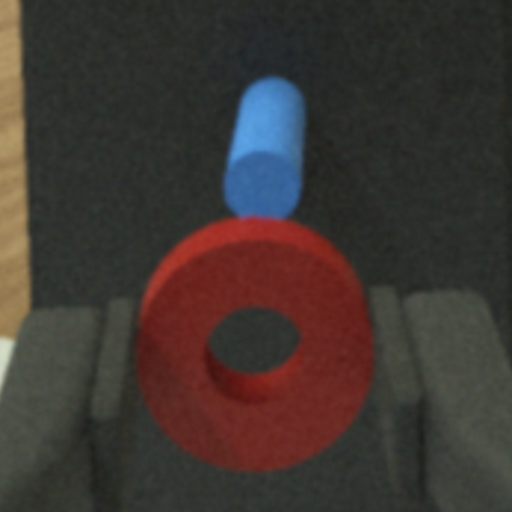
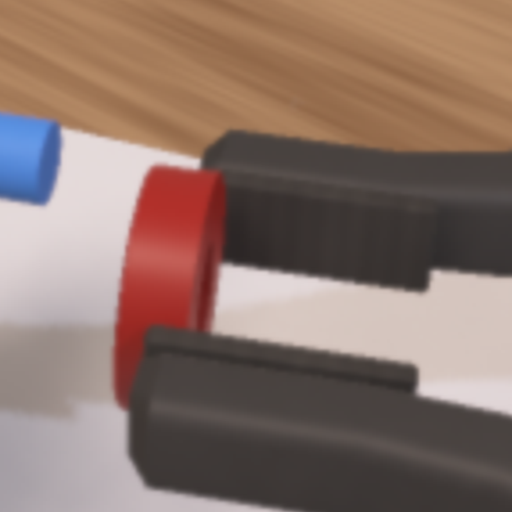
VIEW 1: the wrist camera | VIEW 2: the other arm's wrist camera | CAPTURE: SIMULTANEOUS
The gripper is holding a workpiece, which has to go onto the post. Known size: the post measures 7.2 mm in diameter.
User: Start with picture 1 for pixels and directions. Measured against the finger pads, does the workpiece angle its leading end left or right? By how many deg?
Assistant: 0°
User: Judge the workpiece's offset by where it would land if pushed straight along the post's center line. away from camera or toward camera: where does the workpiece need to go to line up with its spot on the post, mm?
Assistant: toward camera, 10.4 mm
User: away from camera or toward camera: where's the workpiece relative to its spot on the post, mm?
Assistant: away from camera, 10.4 mm
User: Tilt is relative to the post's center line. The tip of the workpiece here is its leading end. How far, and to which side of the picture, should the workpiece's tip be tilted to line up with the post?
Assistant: 4° to the right
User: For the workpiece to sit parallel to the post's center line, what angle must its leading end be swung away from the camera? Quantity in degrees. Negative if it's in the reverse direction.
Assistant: 0
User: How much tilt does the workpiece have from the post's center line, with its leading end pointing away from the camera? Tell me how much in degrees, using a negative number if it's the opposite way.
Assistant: 0
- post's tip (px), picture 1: (262, 187)
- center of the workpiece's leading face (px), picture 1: (254, 327)
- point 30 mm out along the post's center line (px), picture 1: (244, 310)
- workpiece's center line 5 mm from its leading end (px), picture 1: (255, 351)
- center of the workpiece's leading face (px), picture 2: (137, 285)
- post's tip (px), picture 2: (49, 164)
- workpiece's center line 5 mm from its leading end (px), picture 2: (194, 294)
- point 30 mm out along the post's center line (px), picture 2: (403, 221)
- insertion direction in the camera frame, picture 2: [-0.96, -0.13, 0.24]
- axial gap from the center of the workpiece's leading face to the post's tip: 8.0 mm
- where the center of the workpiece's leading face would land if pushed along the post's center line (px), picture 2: (48, 269)
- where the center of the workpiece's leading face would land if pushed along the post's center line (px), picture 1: (258, 293)
